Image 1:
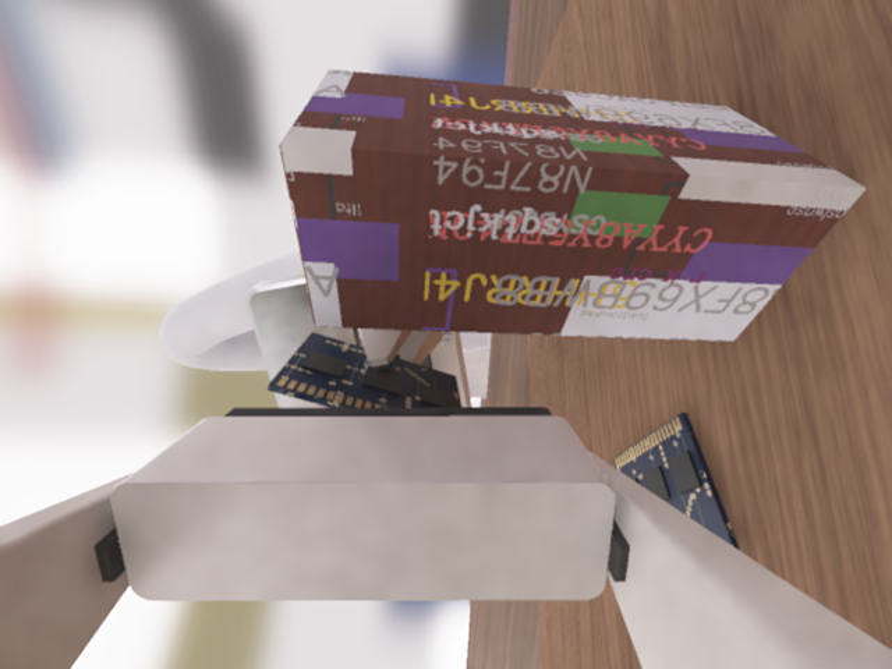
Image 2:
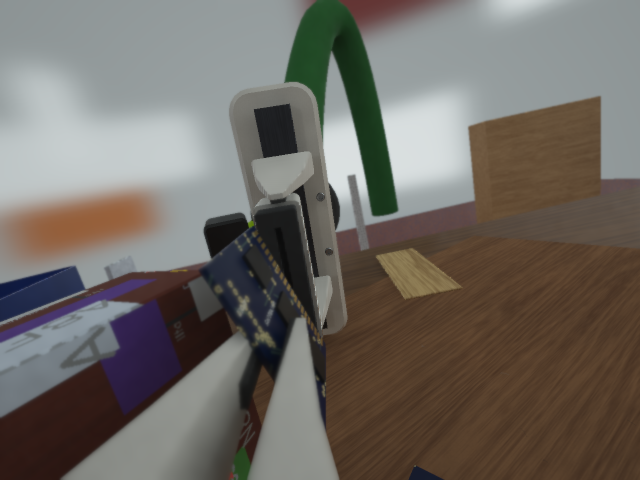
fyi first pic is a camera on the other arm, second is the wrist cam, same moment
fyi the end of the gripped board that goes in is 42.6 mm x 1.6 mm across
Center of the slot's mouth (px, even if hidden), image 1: (392, 441)
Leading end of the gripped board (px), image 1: (371, 416)
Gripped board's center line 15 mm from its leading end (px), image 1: (378, 384)
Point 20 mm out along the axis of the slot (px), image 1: (403, 397)
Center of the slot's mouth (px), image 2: (290, 287)
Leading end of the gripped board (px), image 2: (289, 289)
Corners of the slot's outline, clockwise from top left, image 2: (274, 228), (280, 227), (303, 339), (298, 340)
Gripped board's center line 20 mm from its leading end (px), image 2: (278, 325)
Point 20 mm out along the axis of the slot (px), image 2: (288, 320)
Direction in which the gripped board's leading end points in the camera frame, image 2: [0.02, -0.25, 0.97]
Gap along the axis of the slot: 1.3 cm
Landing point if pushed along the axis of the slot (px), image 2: (290, 271)
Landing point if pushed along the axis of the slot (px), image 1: (358, 448)
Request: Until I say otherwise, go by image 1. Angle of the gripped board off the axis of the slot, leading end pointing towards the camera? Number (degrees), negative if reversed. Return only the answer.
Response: -3
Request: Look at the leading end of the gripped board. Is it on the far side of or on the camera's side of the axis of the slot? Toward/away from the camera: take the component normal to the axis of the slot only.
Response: Far side
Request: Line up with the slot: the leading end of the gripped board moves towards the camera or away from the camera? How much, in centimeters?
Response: 0.3 cm towards
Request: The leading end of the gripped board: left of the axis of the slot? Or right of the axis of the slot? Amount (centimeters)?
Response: 0.5 cm left
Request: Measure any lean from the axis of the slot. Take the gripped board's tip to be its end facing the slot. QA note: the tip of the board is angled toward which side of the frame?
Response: Right
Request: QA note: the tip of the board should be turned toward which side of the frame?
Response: Left
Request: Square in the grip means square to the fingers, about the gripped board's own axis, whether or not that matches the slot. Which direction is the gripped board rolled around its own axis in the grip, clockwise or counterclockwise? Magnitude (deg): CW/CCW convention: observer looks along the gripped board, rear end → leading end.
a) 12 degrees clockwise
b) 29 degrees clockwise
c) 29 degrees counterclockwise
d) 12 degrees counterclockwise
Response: c
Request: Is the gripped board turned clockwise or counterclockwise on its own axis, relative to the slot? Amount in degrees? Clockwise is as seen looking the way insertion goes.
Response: 20 degrees counterclockwise
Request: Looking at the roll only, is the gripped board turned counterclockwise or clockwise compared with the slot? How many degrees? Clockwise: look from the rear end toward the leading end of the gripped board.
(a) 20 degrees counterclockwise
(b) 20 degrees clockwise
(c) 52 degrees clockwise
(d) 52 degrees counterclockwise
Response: a
